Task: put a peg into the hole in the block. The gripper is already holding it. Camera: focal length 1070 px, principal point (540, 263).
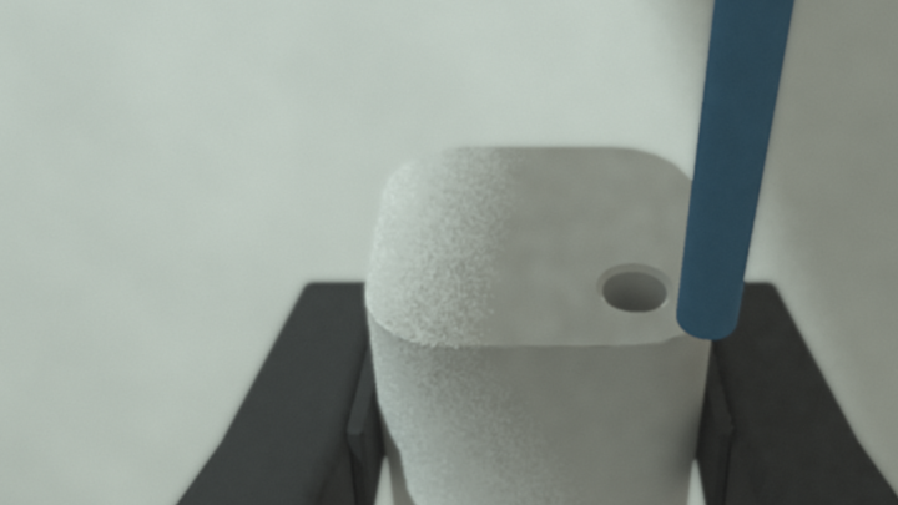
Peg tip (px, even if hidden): (705, 322)
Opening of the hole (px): (634, 287)
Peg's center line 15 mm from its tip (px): (730, 158)
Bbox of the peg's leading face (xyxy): [683, 306, 728, 339]
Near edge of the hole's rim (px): (631, 308)
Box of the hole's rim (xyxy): [602, 267, 667, 308]
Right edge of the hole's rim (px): (667, 290)
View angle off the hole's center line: 51°
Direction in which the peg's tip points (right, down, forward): [0.01, 0.72, 0.70]
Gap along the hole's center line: 0.40 cm
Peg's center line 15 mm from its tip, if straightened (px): (728, 143)
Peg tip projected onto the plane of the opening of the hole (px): (700, 363)
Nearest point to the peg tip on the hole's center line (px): (637, 247)
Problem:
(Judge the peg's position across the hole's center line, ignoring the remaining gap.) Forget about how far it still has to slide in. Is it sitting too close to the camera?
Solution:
Yes
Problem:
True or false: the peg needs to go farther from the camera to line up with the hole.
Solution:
True
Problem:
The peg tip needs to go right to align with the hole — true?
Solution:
No
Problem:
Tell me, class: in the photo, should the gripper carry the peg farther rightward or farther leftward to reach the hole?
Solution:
It should carry it farther leftward.
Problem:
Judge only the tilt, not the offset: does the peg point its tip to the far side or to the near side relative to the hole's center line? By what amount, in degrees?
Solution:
6° to the far side
